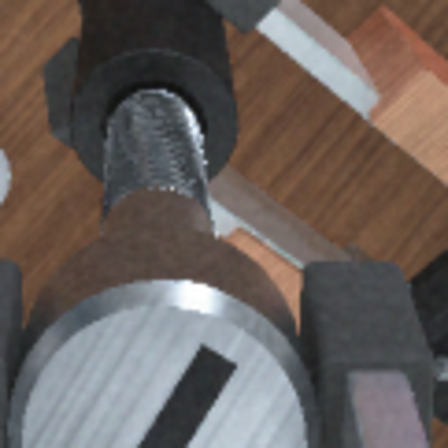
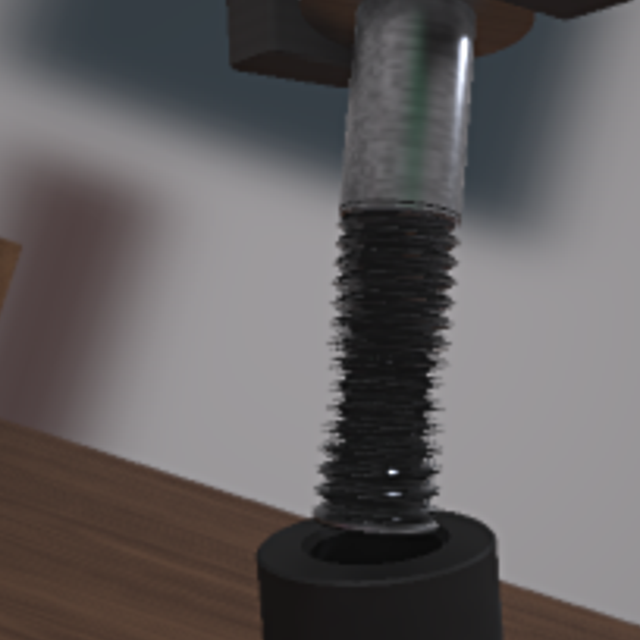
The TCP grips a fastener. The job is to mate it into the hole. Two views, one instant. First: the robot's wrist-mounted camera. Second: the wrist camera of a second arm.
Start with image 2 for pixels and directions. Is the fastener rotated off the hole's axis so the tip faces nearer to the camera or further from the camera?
nearer
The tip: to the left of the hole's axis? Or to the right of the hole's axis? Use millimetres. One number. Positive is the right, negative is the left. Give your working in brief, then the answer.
Tip at (374, 525), hole at (375, 539)
Gap along the axis ≈ 1.7 mm
Pushed straight in, it lands at (375, 539)
Its miss has a component of 0.0 px to the left
Scale that way ≈ 8.17 px/mm
Offset = 0.0 / 8.17 = 0.0 mm
So: 0.0
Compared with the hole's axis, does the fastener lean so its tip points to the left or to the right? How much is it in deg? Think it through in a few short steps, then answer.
Tip at (374, 525)
50 mm back along its center line: (406, 129)
If it were straight, that would be at (343, 115)
The difference has a component of 64.5 px to the right
At about 8.04 px/mm, that's 64.5 / 8.04 = 8.0 mm
Its back end leans asin(8.0 / 50) = 9° that way, so its tip points to the left
So: 9° left
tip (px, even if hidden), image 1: (153, 133)
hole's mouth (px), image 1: (153, 127)
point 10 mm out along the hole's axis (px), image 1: (153, 162)
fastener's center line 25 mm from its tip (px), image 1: (155, 198)
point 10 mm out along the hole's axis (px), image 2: (369, 458)
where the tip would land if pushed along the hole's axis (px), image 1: (153, 127)
